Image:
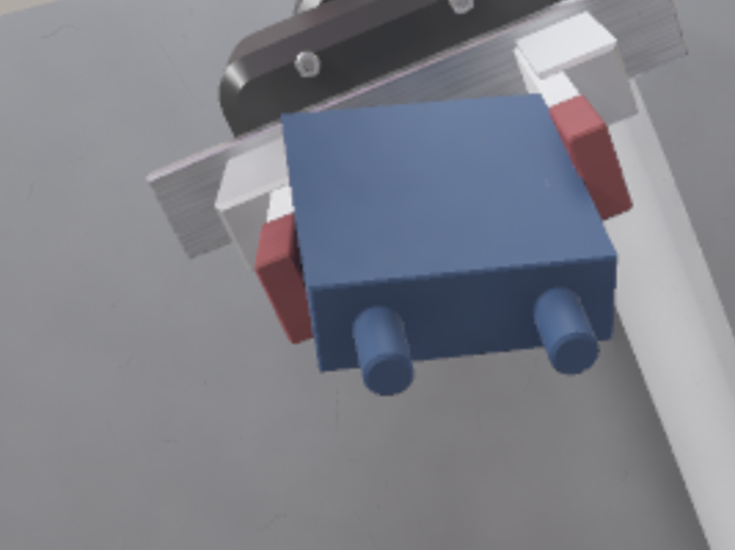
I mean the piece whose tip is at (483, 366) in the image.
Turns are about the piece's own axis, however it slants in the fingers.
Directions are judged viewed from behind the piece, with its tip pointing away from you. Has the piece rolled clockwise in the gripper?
no
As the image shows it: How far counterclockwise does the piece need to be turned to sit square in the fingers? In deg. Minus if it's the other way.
18.4
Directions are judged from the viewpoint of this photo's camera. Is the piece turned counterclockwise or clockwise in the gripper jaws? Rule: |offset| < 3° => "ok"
clockwise
